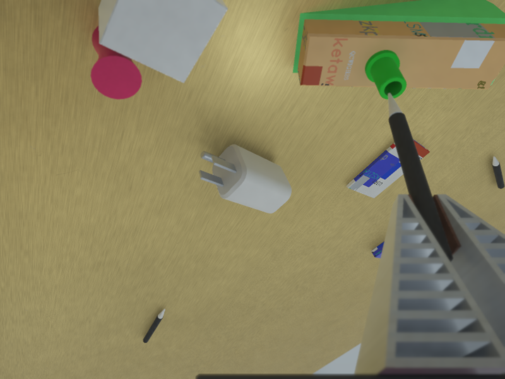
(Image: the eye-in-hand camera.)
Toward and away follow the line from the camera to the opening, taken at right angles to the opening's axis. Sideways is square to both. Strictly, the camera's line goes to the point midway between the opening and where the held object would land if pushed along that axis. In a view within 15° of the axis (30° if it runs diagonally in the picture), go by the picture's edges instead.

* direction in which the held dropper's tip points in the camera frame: [0.09, -0.76, 0.64]
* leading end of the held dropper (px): (389, 94)
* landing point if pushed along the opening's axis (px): (387, 90)
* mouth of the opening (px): (393, 88)

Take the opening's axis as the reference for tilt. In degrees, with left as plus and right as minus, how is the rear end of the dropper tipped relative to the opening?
+4°

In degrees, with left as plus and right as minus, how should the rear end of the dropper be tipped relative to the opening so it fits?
-4°

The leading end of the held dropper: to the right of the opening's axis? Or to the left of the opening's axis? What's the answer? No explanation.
left

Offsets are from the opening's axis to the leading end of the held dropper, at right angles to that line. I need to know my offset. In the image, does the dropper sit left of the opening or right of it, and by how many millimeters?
Left of it, 2.3 mm
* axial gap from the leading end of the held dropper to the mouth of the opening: 2.5 mm
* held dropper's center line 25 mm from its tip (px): (400, 130)
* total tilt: 5°
